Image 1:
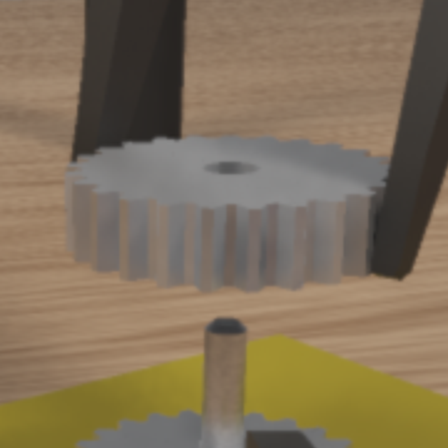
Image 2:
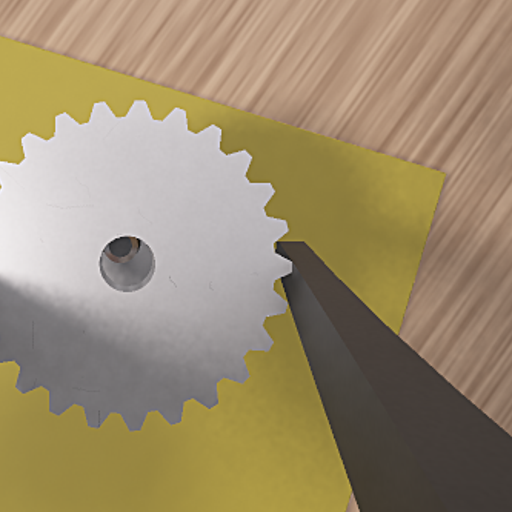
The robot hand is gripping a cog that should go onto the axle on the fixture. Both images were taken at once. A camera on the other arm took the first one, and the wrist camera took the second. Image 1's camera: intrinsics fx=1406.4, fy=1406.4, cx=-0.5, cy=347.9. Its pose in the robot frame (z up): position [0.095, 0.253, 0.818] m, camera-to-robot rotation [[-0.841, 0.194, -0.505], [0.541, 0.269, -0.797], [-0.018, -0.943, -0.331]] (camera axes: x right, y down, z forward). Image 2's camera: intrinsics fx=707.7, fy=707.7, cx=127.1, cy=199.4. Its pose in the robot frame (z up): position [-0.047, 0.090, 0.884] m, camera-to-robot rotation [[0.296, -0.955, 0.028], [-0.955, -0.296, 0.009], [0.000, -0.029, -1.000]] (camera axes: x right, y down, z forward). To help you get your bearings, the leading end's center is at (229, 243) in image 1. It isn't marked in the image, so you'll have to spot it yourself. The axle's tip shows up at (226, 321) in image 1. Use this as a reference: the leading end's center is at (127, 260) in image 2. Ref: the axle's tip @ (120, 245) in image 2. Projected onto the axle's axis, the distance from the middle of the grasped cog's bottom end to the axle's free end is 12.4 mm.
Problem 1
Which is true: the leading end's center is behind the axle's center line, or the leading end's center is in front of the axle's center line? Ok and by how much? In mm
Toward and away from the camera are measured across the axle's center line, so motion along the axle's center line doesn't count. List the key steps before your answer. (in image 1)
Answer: Leading end at (229, 243), axle at (226, 321)
Gap along the axis ≈ 12.4 mm
Pushed straight on, it lands at (226, 316)
Its miss has a component of 4.9 px away from the viewer
Scale that way ≈ 1.9 px/mm
Offset = 4.9 / 1.9 = 2.6 mm
Final answer: behind, 2.6 mm

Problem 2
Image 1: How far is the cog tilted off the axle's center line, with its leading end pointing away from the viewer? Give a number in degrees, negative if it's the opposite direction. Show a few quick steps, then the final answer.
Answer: If it were straight, the cog would be seen about 75° from end-on
It's seen about 74° from end-on
Its tail end leans 75 - 74 = 1° toward the viewer, so its leading end points away from the viewer
Final answer: 1
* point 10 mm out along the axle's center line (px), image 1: (228, 262)
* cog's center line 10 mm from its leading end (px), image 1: (230, 182)
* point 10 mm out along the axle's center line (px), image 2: (119, 247)
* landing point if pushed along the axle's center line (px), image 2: (127, 256)
